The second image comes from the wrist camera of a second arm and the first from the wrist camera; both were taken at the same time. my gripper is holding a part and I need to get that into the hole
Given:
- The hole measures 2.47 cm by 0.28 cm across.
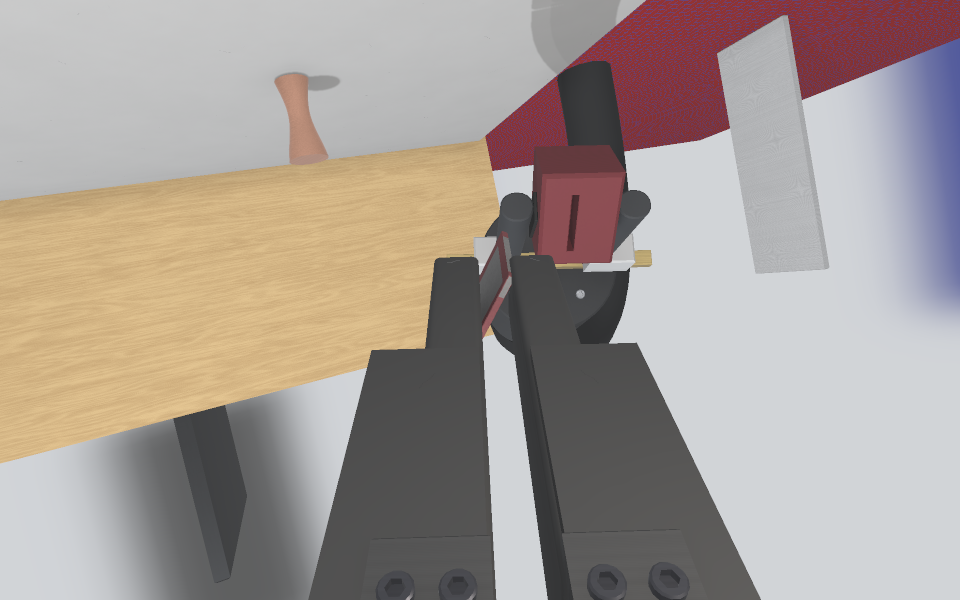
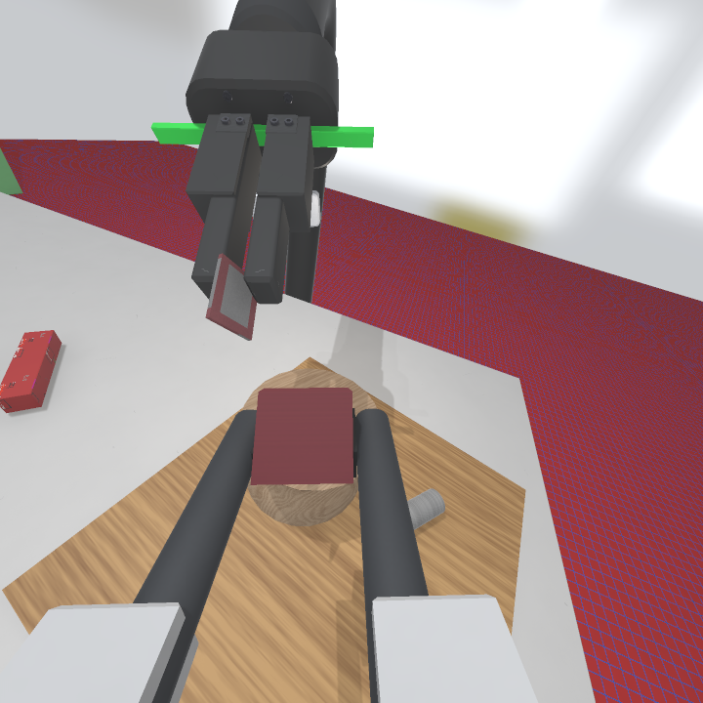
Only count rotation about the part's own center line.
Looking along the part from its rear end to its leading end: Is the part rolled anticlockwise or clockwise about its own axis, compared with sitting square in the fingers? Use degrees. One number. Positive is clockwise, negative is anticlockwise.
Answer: 24.4
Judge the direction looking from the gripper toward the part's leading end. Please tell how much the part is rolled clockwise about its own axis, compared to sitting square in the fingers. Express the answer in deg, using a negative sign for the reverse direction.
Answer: 24.4
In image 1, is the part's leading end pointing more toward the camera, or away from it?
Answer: Away
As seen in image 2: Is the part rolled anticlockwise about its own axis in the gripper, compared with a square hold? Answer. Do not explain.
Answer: Yes
